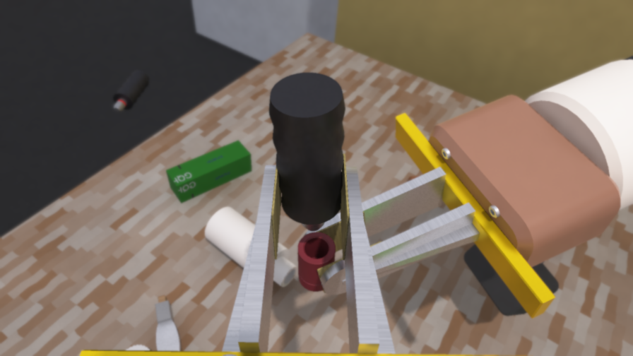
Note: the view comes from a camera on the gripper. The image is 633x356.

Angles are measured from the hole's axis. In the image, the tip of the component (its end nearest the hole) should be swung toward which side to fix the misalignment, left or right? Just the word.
left
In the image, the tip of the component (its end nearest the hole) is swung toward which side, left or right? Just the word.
right
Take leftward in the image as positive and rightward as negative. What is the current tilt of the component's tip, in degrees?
-2.5°
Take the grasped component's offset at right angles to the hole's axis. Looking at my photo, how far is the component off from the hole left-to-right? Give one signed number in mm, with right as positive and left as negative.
-1.6 mm
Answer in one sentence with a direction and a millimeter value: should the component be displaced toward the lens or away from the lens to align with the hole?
It should be displaced 4.5 mm toward the lens.
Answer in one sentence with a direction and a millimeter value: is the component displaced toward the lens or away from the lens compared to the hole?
It is displaced 4.5 mm away from the lens.
